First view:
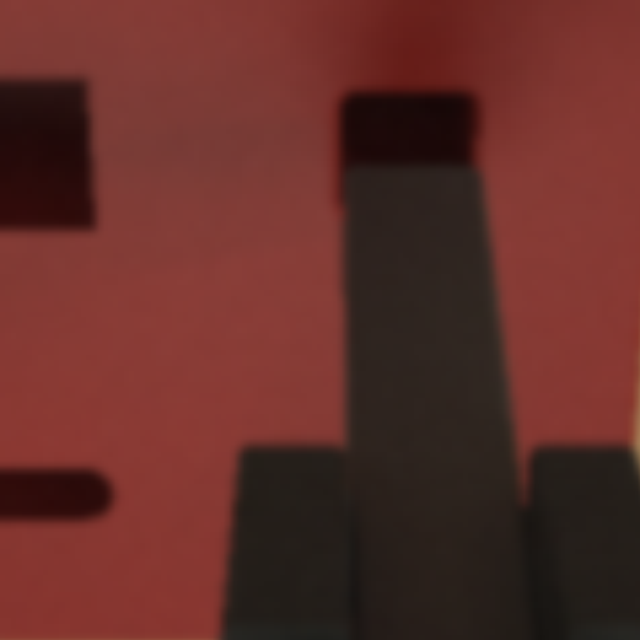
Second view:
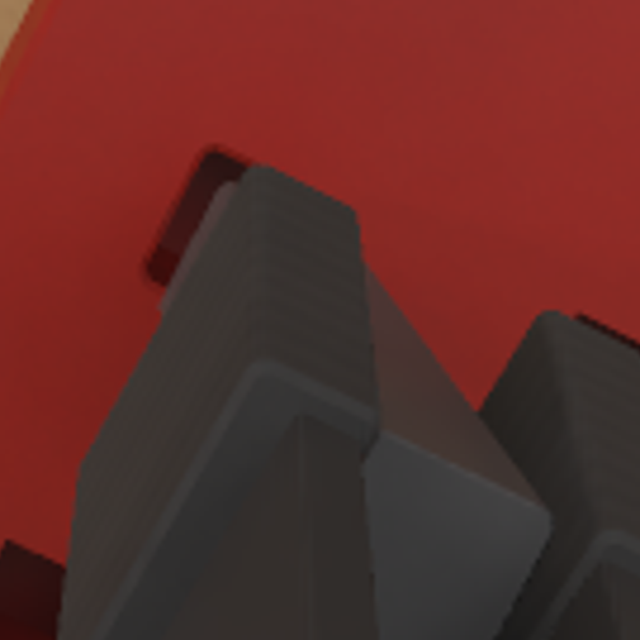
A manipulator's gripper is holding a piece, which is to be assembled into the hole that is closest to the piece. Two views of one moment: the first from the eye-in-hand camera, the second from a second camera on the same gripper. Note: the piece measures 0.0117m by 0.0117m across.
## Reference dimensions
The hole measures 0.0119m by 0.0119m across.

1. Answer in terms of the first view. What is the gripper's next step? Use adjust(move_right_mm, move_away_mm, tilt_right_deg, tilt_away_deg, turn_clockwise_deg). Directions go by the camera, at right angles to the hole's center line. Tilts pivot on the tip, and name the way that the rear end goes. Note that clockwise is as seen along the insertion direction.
adjust(-0.1, 0.0, 0, 0, 0)
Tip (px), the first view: [412, 228]
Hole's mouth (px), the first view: [406, 157]
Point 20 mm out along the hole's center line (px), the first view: [414, 268]
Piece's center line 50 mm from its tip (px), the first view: [436, 594]
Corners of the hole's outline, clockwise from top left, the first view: [339, 95], [476, 95], [472, 216], [339, 216]
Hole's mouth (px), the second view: [240, 244]
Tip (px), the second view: [256, 278]
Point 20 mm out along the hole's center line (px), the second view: [267, 297]
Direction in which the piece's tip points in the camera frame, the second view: [-0.10, -0.18, 0.98]
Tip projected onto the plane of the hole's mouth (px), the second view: [239, 244]
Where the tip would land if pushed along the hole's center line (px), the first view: [407, 156]
